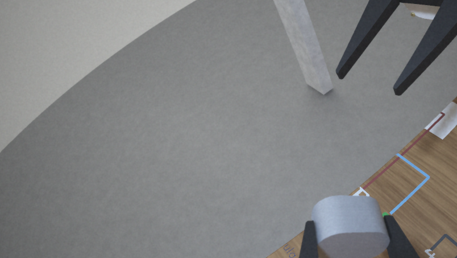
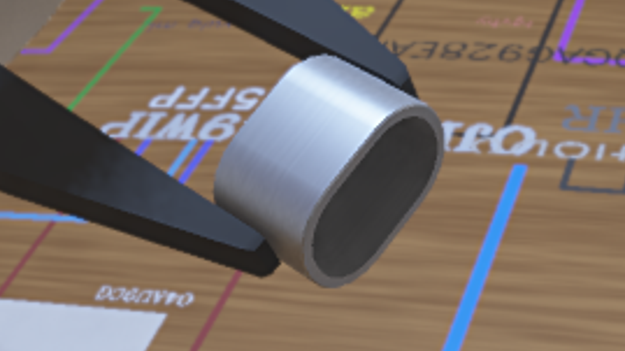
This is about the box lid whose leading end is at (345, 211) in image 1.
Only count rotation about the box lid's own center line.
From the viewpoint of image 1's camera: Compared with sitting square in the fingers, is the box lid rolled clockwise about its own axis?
Yes

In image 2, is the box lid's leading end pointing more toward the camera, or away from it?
Toward

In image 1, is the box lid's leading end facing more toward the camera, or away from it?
Away
